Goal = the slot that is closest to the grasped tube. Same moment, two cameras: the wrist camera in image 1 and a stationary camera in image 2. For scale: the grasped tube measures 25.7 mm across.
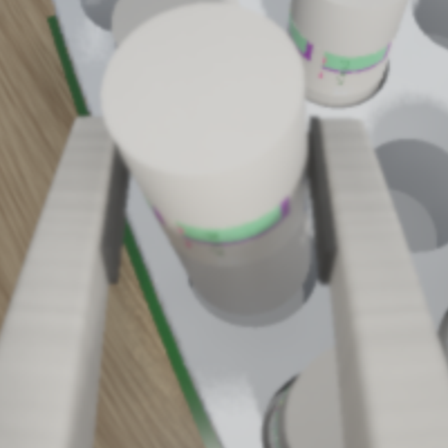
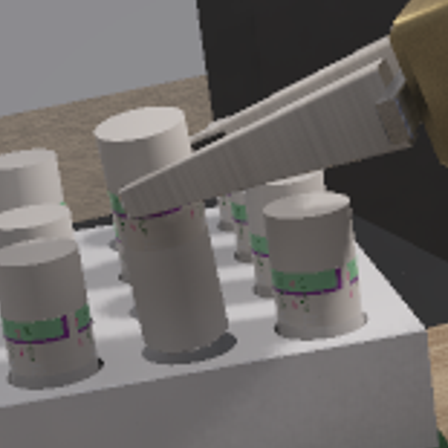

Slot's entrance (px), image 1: (252, 263)
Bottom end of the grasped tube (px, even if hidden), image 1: (248, 257)
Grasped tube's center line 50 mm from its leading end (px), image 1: (218, 147)
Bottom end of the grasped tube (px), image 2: (186, 334)
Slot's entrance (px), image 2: (189, 346)
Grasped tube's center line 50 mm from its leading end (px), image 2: (152, 180)
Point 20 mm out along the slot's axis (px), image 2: (179, 283)
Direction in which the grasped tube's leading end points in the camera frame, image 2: [0.18, 0.89, 0.42]
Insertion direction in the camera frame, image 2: [0.13, 0.94, 0.31]
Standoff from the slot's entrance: 4 mm
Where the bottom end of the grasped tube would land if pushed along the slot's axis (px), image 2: (188, 348)
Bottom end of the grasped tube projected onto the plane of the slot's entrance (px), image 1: (247, 263)

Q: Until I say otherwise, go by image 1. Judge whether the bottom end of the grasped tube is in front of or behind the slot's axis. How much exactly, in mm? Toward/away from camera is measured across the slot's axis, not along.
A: 0 mm

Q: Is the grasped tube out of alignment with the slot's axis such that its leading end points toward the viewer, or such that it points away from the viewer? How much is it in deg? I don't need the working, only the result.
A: 0 deg

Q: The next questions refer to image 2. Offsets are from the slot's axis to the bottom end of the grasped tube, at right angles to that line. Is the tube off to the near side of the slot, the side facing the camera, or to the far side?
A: near

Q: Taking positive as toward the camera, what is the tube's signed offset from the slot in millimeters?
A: +1 mm

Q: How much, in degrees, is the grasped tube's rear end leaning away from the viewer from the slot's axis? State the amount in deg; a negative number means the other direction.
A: -6

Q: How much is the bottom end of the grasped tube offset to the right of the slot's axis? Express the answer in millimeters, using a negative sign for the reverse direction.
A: 0
